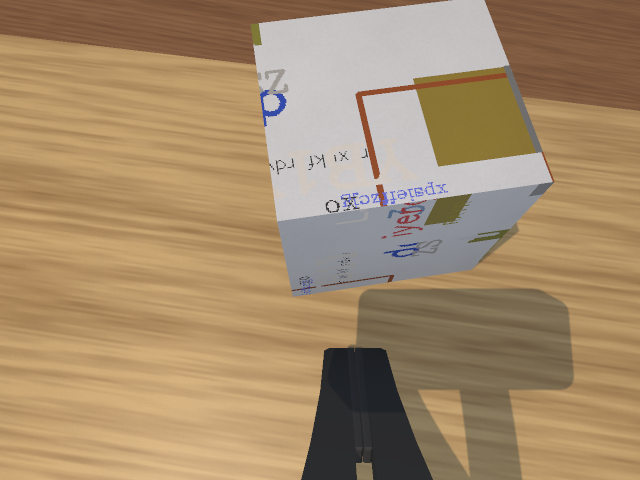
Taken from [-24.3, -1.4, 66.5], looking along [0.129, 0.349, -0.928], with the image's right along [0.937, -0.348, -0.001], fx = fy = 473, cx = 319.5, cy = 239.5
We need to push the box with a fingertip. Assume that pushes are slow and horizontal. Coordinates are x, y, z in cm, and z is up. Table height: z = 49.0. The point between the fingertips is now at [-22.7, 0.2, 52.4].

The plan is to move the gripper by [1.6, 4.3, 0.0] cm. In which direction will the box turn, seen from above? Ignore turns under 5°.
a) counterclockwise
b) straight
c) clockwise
c
